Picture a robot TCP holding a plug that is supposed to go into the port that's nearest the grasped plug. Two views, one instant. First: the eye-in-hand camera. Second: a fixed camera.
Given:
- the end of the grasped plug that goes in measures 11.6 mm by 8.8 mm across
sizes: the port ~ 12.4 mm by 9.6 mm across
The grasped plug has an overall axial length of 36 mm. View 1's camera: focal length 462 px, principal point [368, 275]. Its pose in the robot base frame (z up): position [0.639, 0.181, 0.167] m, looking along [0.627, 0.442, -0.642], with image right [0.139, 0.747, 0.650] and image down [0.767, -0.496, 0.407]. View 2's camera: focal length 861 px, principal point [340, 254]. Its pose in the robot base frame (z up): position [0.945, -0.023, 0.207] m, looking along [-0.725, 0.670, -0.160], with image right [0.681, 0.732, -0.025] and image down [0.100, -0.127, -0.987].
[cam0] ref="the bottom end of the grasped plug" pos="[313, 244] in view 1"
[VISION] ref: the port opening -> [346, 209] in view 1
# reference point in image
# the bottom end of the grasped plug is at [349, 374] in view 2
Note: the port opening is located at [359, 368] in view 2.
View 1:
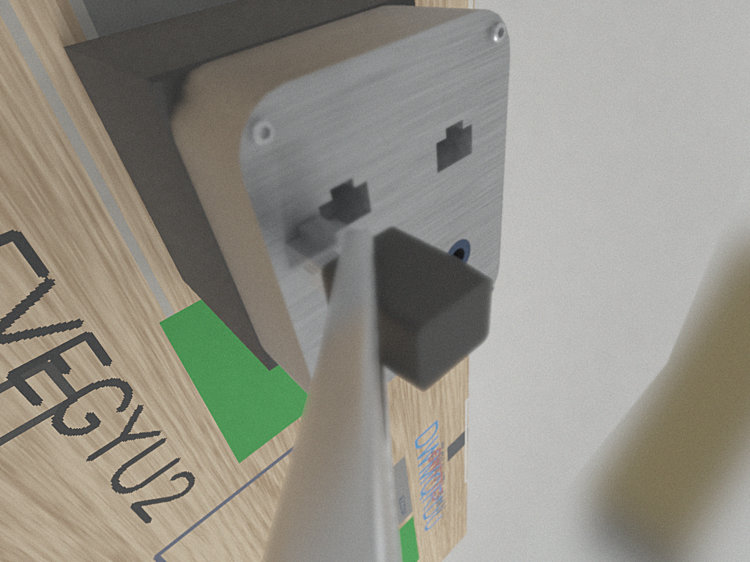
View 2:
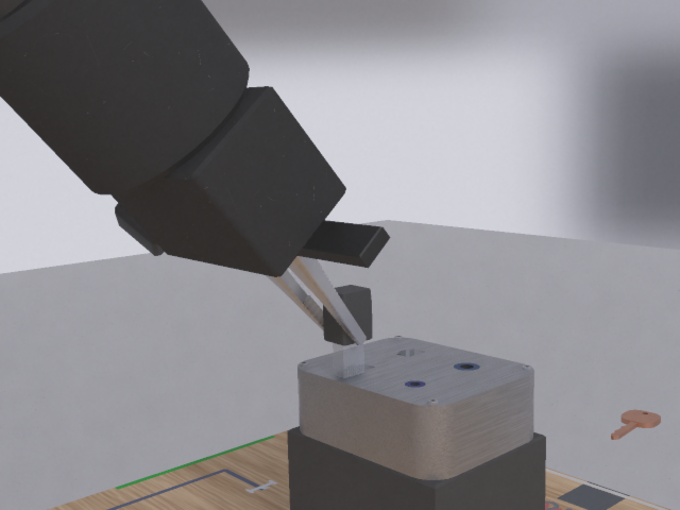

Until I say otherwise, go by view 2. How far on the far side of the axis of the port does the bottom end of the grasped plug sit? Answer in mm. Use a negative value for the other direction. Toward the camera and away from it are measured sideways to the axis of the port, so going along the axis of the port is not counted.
-9
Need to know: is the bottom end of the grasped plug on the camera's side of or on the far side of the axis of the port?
camera's side
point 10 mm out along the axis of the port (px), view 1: [379, 226]
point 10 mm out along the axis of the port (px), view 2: [358, 345]
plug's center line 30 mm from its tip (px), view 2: [347, 304]
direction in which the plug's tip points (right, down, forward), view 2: [0.02, 0.99, 0.16]
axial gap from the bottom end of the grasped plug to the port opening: 0 mm
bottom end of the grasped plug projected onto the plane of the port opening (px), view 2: [349, 374]
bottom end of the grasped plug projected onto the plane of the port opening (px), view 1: [313, 244]
